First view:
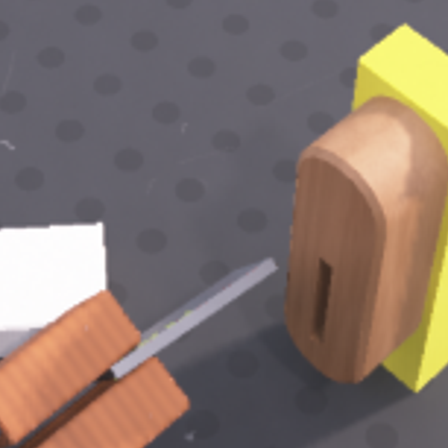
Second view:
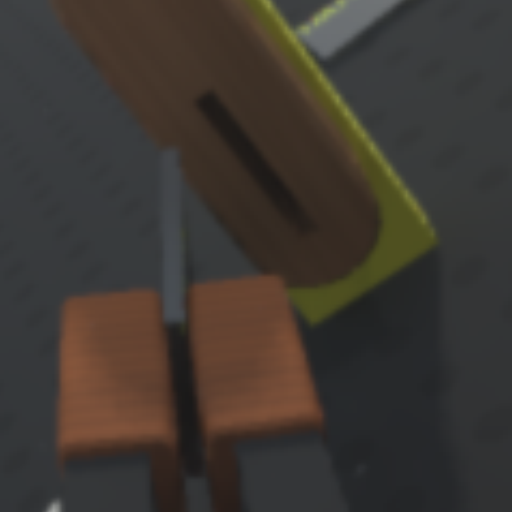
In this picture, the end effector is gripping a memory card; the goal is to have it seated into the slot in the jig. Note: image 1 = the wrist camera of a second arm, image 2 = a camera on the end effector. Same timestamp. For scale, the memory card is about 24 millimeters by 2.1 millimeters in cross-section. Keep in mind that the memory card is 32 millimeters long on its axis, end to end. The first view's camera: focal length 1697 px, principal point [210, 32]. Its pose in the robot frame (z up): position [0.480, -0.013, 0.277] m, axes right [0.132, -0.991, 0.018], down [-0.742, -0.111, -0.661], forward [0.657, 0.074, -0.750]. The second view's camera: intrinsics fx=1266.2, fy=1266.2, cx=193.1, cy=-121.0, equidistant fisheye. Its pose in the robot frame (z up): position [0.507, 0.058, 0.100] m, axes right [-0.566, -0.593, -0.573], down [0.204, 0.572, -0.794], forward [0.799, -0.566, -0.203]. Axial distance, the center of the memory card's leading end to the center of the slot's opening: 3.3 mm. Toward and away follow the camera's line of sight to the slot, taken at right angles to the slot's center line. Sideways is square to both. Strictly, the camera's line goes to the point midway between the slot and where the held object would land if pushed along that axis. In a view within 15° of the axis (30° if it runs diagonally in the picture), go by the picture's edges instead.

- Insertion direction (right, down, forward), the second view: [-0.08, -0.19, 0.98]

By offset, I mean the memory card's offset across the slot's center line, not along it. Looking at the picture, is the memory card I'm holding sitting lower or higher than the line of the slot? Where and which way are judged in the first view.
higher

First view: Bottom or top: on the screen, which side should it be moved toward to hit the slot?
bottom
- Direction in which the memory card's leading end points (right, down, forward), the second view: [-0.03, -0.36, 0.93]
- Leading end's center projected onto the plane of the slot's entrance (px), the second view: [177, 215]

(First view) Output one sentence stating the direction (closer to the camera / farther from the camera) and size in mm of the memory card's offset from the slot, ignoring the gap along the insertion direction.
The memory card is 4.0 mm farther from the camera.

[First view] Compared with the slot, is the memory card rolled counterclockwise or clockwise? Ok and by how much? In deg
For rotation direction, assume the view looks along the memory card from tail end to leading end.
Clockwise, 30°

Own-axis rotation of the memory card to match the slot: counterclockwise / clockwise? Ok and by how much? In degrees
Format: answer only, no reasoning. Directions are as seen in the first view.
Counterclockwise, 30°

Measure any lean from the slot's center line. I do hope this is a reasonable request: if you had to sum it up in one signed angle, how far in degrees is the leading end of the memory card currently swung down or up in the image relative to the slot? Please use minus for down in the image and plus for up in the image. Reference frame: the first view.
-5°
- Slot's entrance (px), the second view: [258, 167]
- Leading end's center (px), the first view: [256, 268]
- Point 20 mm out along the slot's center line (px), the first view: [236, 376]
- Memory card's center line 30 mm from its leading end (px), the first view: [110, 368]
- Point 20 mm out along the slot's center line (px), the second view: [280, 239]
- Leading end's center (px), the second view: [179, 226]
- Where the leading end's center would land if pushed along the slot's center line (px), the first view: [270, 257]

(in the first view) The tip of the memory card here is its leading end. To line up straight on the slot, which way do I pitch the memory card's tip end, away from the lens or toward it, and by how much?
Away from the lens, 9°

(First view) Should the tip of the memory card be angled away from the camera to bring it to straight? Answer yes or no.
yes
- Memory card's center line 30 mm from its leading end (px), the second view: [184, 392]
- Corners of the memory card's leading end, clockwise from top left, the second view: [161, 148], [179, 147], [196, 298], [180, 299]
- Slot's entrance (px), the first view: [321, 303]
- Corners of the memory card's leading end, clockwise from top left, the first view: [235, 269], [271, 257], [278, 267], [242, 279]

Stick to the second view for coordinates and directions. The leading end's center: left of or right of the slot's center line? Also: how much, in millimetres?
Left, 11.3 mm
